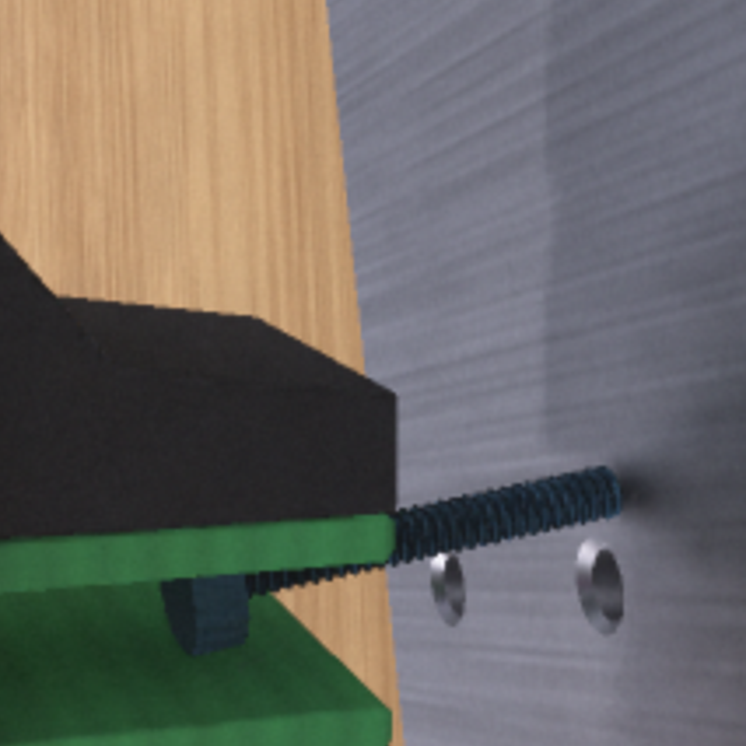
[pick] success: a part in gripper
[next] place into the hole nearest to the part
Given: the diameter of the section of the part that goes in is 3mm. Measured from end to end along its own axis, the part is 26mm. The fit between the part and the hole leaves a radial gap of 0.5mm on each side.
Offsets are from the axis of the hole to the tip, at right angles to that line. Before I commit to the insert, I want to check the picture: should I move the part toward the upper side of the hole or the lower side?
Move it toward the lower side in the picture.

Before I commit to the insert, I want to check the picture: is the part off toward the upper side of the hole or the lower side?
It's off toward the upper side in the picture.

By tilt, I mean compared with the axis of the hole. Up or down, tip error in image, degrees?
Up 6.8°

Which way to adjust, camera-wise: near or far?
Far.

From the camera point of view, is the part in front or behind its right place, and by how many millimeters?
In front, 3.4 mm

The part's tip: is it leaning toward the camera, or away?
toward

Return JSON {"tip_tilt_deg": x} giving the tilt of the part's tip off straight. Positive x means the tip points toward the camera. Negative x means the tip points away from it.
{"tip_tilt_deg": 2.5}
